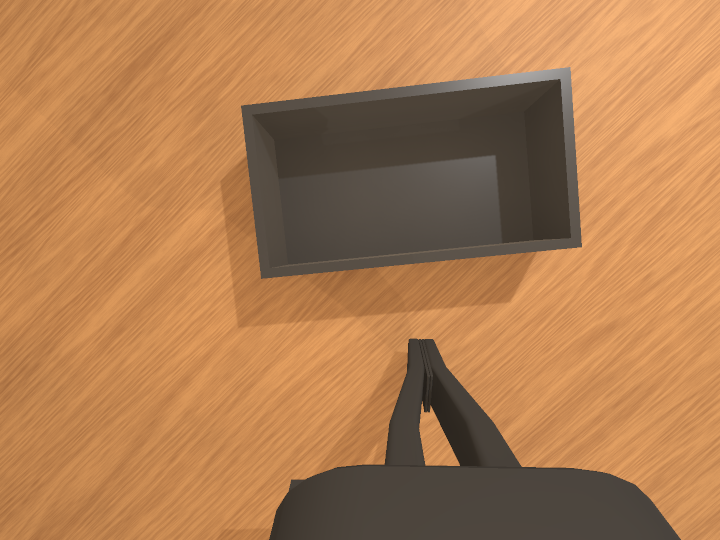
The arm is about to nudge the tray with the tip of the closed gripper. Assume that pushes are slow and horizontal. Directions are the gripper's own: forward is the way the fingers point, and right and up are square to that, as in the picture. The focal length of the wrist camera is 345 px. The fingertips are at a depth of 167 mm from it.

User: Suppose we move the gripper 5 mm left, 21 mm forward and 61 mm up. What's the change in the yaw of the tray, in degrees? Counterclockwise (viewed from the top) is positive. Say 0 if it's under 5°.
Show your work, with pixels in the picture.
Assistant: The push goes from (420, 355) to (410, 220).
In the picture, it goes mostly up.
The center of mass is at (405, 186).
The push's line passes through the center of mass.
Pushing up, through the center of mass, slides it with almost no turn.
Answer: 0
